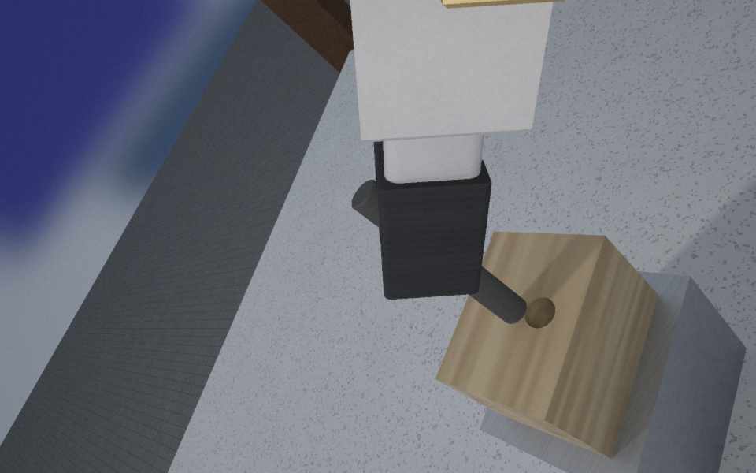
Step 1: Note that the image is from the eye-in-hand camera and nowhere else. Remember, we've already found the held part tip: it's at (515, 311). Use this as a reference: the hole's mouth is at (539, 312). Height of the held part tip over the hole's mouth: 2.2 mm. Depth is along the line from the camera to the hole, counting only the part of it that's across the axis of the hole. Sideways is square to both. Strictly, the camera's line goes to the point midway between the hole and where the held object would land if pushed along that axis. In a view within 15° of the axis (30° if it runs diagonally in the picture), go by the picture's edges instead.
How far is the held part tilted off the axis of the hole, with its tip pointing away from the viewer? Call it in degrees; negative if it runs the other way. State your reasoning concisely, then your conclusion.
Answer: If it were straight, the held part would be seen about 40° from end-on
It's seen about 47° from end-on
Its tail end leans 47 - 40 = 7° away from the viewer, so its tip points toward the viewer
Final answer: -7
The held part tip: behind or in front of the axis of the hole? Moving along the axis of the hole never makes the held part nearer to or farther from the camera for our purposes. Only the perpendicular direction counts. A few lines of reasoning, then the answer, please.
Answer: Tip at (515, 311), hole at (539, 312)
Gap along the axis ≈ 2.2 mm
Pushed straight in, it lands at (519, 314)
Its miss has a component of 14.6 px away from the viewer
Scale that way ≈ 3.01 px/mm
Offset = 14.6 / 3.01 = 4.9 mm
Final answer: behind
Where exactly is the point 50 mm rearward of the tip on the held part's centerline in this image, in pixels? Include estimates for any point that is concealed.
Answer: (384, 210)
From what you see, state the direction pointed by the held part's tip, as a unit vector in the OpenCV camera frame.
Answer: [0.72, 0.53, 0.44]
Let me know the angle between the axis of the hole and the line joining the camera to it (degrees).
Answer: 38 degrees
